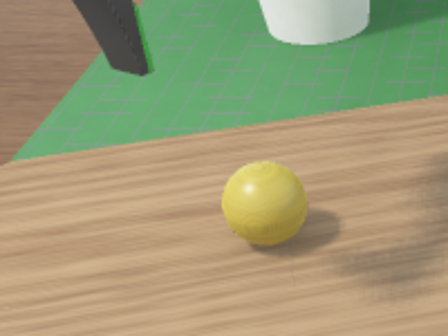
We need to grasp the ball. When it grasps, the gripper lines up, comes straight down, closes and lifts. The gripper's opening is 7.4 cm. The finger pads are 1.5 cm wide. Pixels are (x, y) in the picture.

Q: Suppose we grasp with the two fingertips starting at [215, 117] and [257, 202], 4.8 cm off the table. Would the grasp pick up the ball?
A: No
